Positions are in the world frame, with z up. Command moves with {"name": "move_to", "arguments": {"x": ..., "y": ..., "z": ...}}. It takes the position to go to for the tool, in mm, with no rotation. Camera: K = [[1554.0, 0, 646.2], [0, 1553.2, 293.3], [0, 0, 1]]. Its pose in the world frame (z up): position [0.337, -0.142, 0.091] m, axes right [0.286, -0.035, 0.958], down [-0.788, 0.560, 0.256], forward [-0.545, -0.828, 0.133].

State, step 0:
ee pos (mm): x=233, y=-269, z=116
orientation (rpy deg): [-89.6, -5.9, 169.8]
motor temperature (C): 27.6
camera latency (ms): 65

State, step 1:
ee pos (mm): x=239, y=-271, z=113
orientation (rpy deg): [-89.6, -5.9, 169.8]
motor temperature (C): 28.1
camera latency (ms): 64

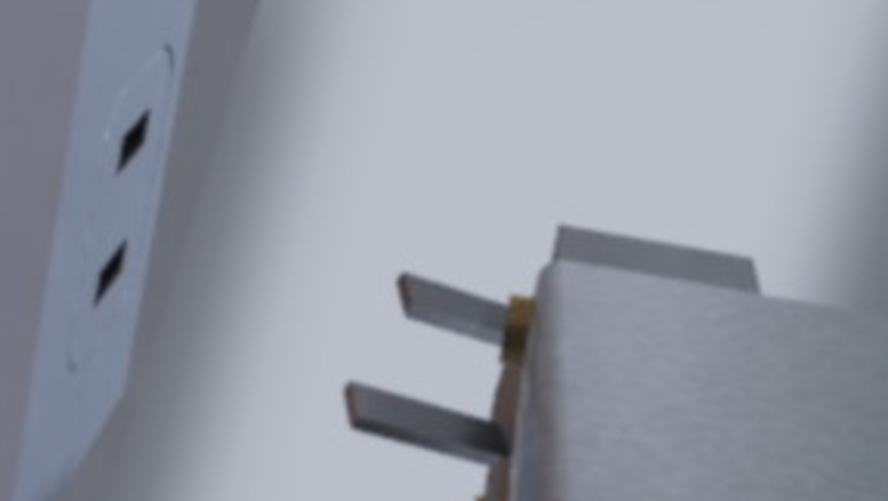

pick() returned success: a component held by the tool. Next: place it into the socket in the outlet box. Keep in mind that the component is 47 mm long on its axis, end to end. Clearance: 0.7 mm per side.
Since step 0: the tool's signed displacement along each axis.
x=6, y=-2, z=-3
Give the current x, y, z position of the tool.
x=239, y=-271, z=113
